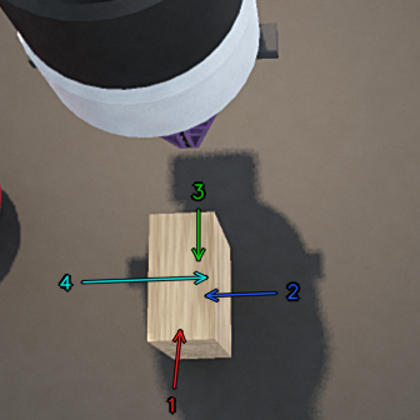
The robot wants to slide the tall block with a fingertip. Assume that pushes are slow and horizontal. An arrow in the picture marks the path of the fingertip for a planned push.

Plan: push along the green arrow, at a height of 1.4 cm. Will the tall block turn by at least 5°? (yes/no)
no
